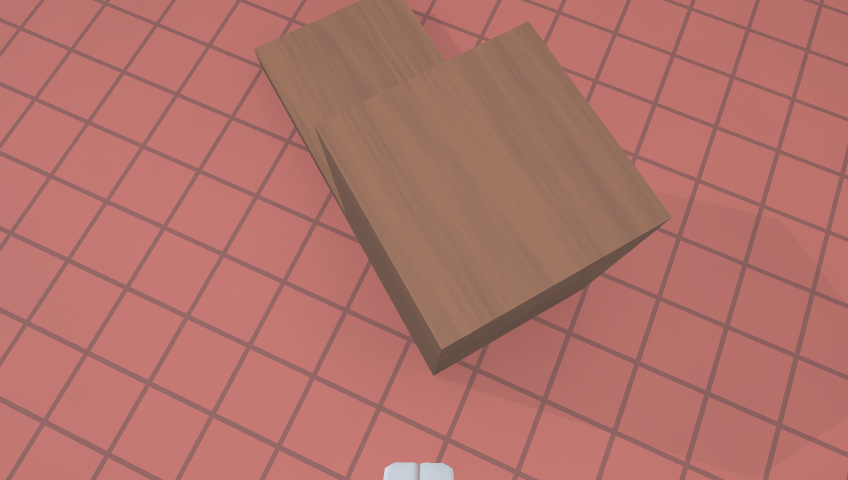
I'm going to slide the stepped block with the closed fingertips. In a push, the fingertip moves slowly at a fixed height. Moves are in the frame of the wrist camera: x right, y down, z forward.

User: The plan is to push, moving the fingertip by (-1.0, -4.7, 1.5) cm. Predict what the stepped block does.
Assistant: It slides along with almost no turn.

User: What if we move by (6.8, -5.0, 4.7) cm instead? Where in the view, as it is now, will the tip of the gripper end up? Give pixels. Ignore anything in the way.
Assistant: (660, 231)

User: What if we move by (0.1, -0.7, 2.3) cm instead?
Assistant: (424, 406)

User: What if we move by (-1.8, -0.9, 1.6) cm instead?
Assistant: (342, 407)

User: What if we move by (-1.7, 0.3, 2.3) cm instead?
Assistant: (351, 446)

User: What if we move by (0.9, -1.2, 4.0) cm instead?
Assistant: (454, 368)
